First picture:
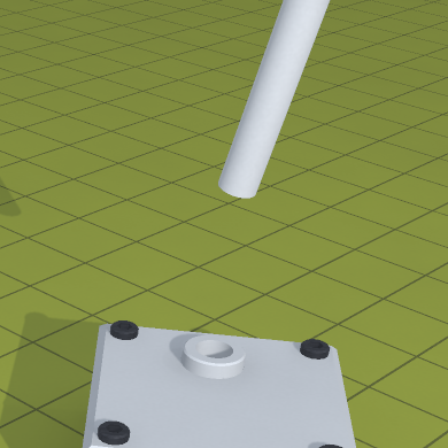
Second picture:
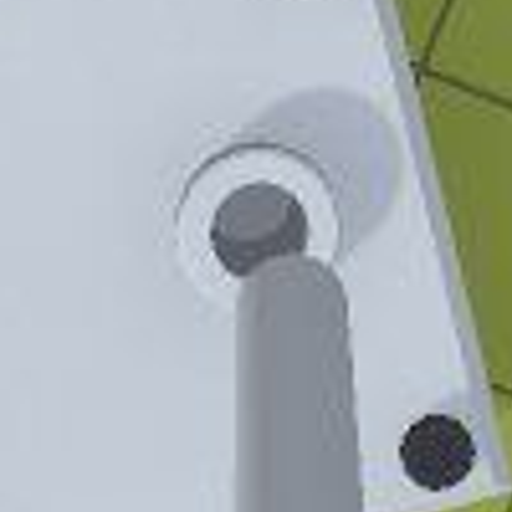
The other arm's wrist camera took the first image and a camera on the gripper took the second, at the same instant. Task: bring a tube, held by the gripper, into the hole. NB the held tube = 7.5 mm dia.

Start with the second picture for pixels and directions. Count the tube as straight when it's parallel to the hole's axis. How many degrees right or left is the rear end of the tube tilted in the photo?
3° left.
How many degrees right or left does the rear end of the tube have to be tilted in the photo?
3° right.
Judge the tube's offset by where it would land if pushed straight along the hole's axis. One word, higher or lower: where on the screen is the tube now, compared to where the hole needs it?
higher
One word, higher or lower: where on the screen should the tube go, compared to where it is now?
lower
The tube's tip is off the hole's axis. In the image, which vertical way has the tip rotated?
Up
